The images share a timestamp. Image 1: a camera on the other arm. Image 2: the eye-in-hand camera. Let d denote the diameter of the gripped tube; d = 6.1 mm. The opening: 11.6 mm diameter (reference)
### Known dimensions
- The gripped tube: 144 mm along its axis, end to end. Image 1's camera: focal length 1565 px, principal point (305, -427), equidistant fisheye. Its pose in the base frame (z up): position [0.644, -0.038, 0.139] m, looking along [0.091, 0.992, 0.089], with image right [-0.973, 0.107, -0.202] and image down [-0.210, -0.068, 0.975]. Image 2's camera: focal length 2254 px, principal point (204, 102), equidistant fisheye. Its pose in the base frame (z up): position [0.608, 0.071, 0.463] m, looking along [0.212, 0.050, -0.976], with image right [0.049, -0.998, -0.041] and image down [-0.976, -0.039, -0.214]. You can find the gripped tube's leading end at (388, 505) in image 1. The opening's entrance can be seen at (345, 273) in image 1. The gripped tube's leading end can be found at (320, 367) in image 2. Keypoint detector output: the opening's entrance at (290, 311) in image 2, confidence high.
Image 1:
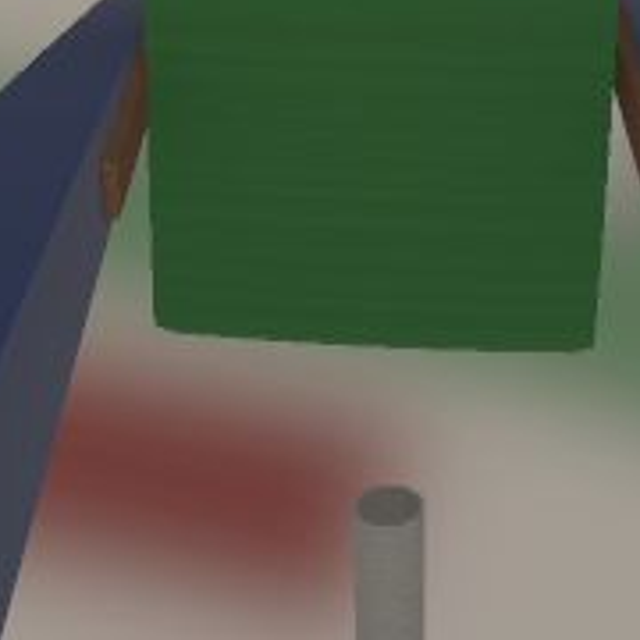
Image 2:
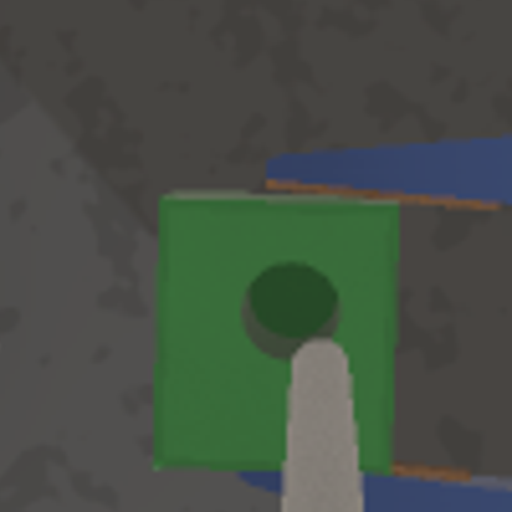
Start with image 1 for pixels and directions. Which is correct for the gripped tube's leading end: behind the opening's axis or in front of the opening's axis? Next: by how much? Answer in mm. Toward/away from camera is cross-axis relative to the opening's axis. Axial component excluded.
3.8 mm in front
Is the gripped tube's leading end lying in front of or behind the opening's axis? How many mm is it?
3.8 mm in front
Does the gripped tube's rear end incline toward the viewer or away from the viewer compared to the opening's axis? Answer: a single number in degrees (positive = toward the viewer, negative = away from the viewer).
0
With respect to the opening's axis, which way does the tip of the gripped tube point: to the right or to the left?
left
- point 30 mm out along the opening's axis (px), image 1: (340, 556)
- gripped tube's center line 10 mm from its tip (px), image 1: (389, 592)
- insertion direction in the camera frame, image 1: [0.00, -1.00, -0.07]
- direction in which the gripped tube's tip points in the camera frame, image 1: [-0.04, -1.00, -0.06]
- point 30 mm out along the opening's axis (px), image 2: (287, 335)
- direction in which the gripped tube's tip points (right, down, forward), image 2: [0.05, -0.03, 1.00]
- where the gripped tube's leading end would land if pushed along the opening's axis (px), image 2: (319, 348)
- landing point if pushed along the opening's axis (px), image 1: (394, 297)
